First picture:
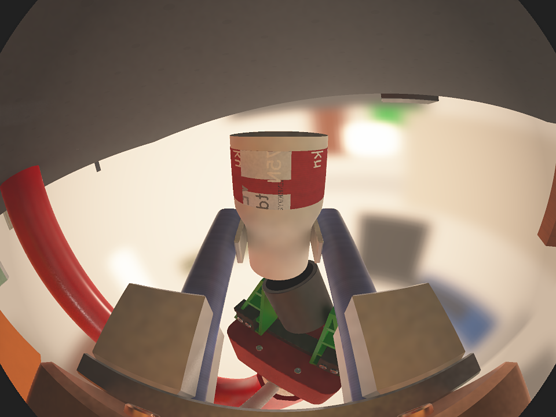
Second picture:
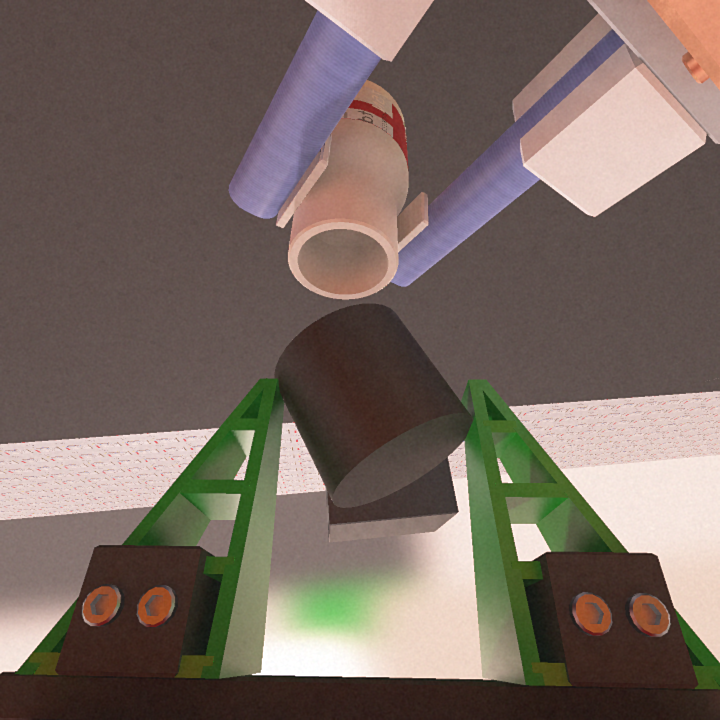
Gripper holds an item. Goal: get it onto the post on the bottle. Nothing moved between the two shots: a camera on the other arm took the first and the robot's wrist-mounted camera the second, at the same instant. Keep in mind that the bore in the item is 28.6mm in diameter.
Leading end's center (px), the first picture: [289, 275]
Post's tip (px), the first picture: [278, 260]
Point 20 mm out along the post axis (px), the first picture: [278, 289]
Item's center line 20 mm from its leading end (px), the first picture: [301, 301]
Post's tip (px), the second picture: [343, 264]
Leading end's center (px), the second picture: [339, 354]
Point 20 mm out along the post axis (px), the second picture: [339, 330]
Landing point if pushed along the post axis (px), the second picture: [342, 295]
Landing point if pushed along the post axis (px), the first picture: [290, 248]
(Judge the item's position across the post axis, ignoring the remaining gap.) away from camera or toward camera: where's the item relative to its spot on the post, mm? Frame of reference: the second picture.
away from camera, 11.2 mm
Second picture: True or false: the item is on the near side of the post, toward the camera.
False
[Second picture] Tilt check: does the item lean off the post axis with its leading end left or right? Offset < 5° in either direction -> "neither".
Left
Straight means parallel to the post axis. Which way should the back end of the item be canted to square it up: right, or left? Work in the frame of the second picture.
It should be canted left.
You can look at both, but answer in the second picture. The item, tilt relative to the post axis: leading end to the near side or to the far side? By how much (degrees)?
3° to the far side
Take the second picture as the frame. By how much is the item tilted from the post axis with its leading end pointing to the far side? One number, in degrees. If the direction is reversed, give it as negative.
3
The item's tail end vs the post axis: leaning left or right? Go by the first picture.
Right
